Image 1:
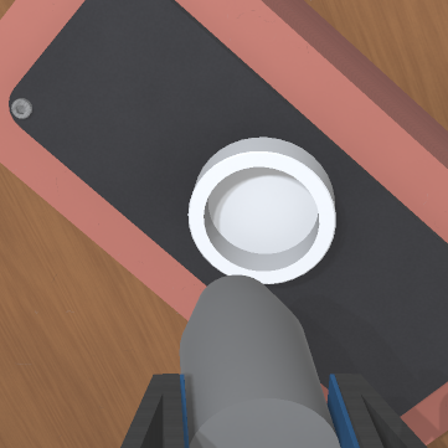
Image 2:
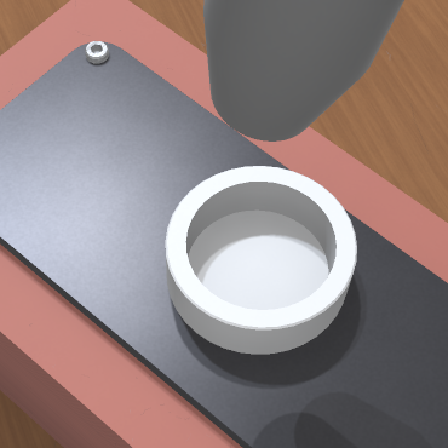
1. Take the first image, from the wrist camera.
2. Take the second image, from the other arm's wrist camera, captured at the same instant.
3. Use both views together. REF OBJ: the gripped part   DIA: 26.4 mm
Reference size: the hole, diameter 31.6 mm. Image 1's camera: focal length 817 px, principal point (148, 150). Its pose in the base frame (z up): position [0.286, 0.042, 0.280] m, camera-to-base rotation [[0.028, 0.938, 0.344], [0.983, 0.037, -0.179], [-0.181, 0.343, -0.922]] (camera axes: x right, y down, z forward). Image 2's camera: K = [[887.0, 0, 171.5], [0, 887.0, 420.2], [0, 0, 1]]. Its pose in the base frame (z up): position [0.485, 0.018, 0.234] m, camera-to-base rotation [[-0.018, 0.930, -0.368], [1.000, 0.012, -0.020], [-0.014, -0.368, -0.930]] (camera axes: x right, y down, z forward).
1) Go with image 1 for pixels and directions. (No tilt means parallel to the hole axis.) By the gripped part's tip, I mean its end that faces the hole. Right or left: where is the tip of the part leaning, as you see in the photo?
left
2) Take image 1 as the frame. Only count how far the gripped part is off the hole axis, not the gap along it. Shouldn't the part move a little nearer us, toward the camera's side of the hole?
Yes
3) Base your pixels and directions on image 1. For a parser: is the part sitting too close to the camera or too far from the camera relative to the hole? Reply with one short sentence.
It is too far from the camera.
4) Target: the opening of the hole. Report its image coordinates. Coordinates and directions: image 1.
(260, 220)
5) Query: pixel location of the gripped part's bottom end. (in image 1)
(235, 309)
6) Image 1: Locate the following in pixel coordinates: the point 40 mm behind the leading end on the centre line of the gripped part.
(257, 428)
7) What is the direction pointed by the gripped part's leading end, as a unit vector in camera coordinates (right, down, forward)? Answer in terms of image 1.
[0.00, -0.35, 0.94]
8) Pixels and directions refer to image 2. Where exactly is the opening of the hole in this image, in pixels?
(261, 243)
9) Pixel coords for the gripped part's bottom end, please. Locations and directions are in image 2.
(263, 96)
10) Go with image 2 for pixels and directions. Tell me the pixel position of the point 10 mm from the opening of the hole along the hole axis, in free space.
(265, 215)
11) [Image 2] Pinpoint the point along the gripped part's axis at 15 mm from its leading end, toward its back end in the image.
(289, 26)
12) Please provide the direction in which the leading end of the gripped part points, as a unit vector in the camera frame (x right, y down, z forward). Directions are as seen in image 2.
[-0.17, 0.35, 0.92]
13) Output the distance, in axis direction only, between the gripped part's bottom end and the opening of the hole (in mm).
45 mm
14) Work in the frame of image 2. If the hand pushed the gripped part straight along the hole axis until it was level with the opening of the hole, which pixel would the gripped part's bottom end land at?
(245, 248)
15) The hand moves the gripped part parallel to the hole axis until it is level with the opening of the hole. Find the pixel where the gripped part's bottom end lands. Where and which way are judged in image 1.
(249, 223)
